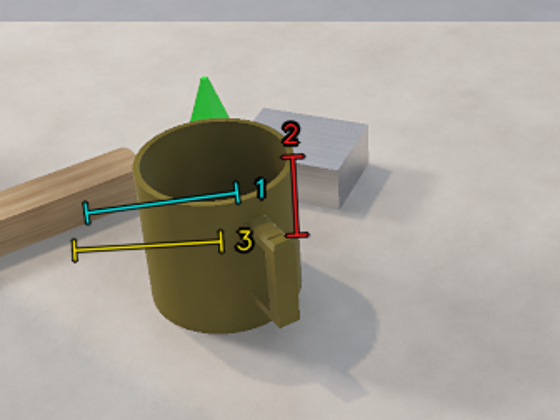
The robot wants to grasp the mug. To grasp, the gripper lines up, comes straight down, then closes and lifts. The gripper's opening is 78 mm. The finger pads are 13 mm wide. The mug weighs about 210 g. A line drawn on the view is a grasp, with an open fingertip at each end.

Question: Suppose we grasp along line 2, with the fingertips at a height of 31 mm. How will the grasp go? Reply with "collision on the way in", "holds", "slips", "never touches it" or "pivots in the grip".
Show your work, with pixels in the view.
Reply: Open fingertips: (292, 156) and (296, 235)
Way in: a finger hits the mug at (294, 155).
Answer: collision on the way in
